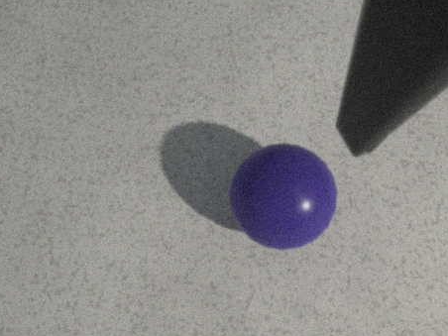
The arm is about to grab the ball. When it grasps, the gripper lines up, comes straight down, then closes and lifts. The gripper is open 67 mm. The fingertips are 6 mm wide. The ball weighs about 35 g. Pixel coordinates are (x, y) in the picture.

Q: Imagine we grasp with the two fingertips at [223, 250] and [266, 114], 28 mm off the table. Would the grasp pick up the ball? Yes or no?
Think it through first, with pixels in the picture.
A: Way in: clear.
The fingers overlap it by 15 mm from their tips.
They meet a corner or a slope.
That's too steep for friction to hold.
Answer: No
